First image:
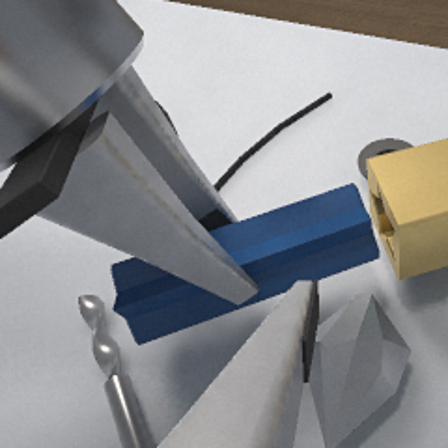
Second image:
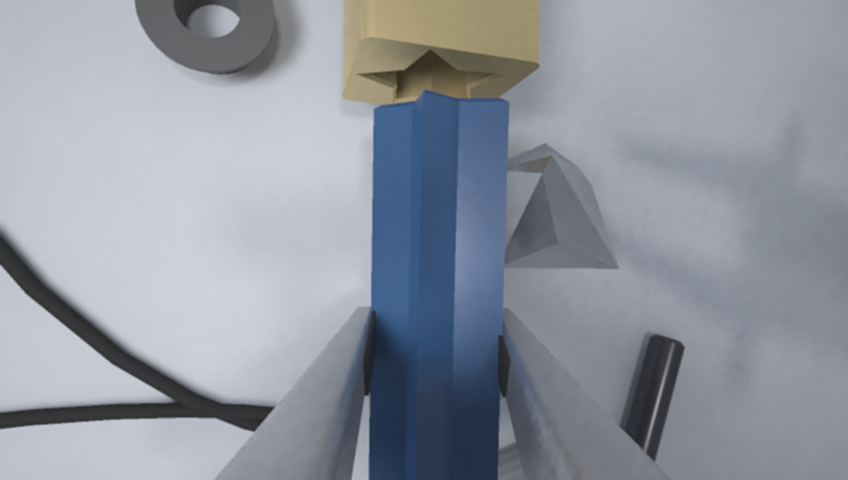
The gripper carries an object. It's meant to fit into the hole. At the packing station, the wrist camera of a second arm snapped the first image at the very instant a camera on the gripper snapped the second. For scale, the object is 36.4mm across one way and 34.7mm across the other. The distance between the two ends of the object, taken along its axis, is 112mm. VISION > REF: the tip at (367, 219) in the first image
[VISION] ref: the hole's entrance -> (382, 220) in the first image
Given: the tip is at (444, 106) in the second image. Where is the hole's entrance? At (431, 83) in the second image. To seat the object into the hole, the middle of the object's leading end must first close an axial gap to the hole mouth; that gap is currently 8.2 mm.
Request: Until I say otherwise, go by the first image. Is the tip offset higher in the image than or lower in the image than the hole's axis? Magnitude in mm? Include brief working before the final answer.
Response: Tip at (367, 219), hole at (382, 220)
Gap along the axis ≈ 8.2 mm
Pushed straight in, it lands at (384, 215)
Its miss has a component of 4.5 px toward the top of the picture
Scale that way ≈ 2.11 px/mm
Offset = 4.5 / 2.11 = 2.1 mm
So: Higher, 2.1 mm
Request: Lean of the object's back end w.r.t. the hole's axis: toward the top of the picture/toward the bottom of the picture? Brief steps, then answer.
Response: Tip at (367, 219)
50 mm back along its center line: (263, 256)
If it were straight, that would be at (261, 249)
The difference has a component of 7.2 px toward the bottom of the picture
At about 2.22 px/mm, that's 7.2 / 2.22 = 3.2 mm
Its back end leans asin(3.2 / 50) = 4° that way, so its tip points toward the top of the picture
So: Down
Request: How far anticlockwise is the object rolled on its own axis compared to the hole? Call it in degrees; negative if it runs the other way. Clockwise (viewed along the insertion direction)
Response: 16
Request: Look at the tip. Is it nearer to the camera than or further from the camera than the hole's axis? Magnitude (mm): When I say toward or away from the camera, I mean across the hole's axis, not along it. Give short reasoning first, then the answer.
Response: The first image: tip at (367, 219), hole at (382, 220)
The second image: tip at (444, 106), hole at (431, 83)
Let g be the gap along the axis, d the offset away from the first image's camera, and s the offset downward in the first image
s ≈ -2.2 mm
In the first image it looks 6.9 mm out along the axis: 0.98 g + 0.19 d = 6.9
In the second image it looks 3.6 mm across the axis (right is positive): -0.81 d + 0.58 s = 3.6
Solving: g = 8.2 mm, d = -6.0 mm
So: Nearer, 6.0 mm
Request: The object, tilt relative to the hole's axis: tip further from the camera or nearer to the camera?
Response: Nearer
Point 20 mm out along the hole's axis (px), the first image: (343, 231)
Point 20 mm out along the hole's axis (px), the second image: (430, 153)
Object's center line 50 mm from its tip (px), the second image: (440, 289)
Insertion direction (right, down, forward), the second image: [0.02, -1.00, 0.03]
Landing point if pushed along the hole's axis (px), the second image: (444, 76)
